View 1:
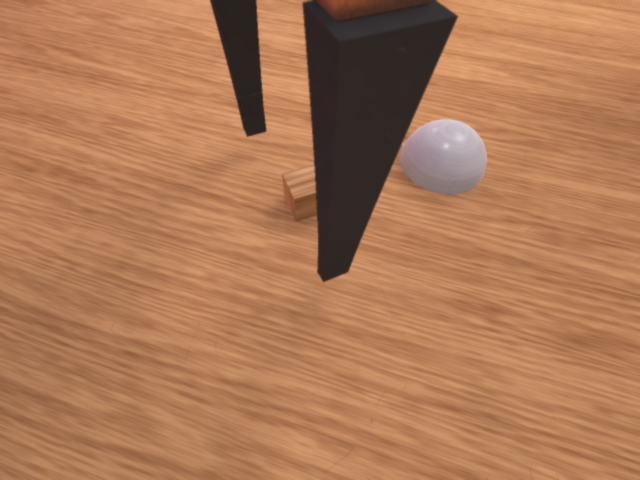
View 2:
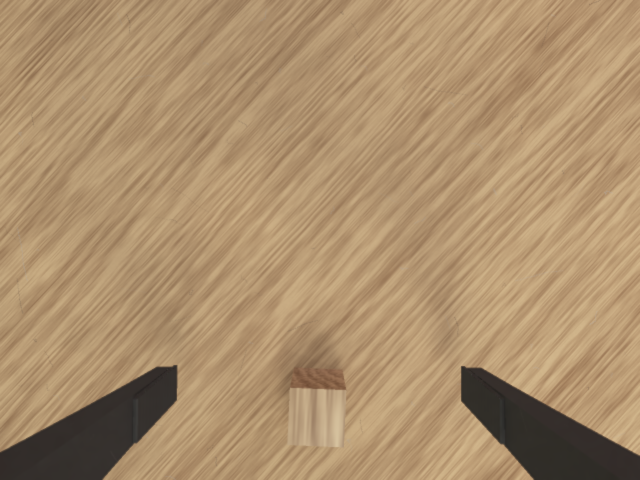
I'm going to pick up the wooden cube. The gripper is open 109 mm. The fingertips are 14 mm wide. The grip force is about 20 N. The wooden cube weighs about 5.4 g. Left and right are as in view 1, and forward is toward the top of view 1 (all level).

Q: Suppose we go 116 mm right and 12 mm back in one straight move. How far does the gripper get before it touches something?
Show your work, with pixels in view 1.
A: Path of the gripper's tip: (288, 192) to (493, 211)
Height above the table: 15 mm to 15 mm
After 96 mm, a finger hits the dome at (412, 144).
Answer: About 96 mm
